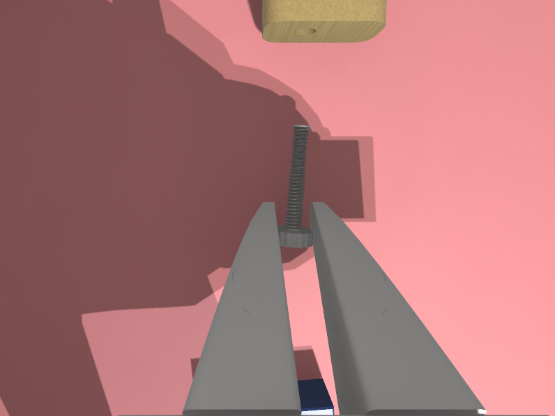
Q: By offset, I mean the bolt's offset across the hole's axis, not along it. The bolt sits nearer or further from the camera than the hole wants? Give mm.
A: Further, 2.1 mm.
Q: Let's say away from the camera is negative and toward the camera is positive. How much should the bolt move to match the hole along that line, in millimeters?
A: +2.1 mm
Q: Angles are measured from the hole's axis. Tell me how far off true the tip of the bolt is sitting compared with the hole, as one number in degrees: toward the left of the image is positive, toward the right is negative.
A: -3°
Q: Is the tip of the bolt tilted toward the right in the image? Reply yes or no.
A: yes
